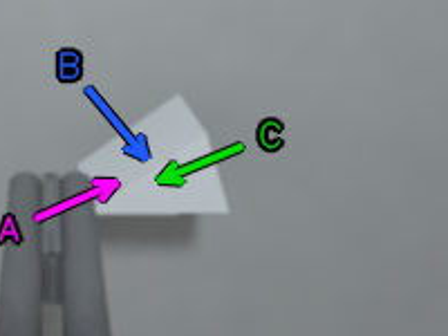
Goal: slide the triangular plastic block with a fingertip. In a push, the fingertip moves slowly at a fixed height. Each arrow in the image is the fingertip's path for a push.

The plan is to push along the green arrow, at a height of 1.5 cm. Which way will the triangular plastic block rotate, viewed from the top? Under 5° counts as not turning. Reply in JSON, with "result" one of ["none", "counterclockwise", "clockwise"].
{"result": "clockwise"}
